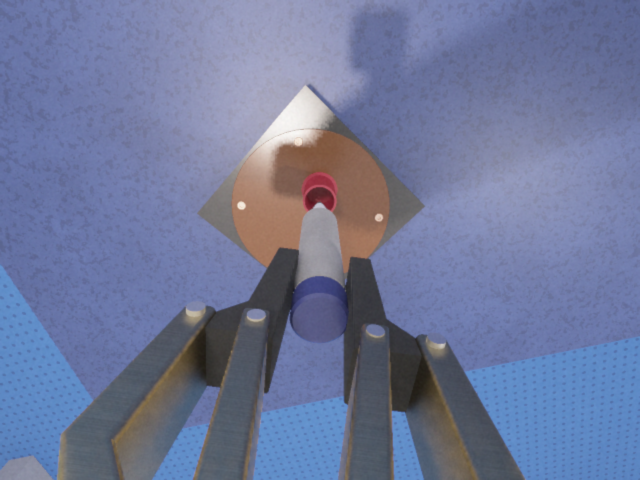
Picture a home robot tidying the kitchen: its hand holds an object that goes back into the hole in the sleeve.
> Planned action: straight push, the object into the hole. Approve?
Yes. It's lined up and straight, so guide it straight in.

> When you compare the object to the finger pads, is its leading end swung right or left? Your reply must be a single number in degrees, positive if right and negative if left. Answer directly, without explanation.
-4

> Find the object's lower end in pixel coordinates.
[319, 202]

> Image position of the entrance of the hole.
[319, 201]

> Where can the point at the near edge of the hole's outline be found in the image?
[319, 186]

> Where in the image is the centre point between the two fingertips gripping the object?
[321, 274]

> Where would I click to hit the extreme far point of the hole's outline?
[319, 215]

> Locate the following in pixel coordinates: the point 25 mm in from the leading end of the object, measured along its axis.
[319, 215]

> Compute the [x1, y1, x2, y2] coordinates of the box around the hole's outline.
[304, 186, 334, 215]

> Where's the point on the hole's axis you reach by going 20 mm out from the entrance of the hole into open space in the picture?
[319, 210]

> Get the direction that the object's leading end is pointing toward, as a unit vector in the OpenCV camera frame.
[-0.01, -0.38, 0.92]

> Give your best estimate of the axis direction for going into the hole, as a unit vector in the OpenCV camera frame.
[-0.01, -0.38, 0.93]

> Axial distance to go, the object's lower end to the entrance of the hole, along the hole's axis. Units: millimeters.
3.5 mm

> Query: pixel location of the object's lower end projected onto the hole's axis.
[319, 202]

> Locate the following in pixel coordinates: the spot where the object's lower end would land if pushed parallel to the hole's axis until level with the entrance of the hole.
[319, 201]
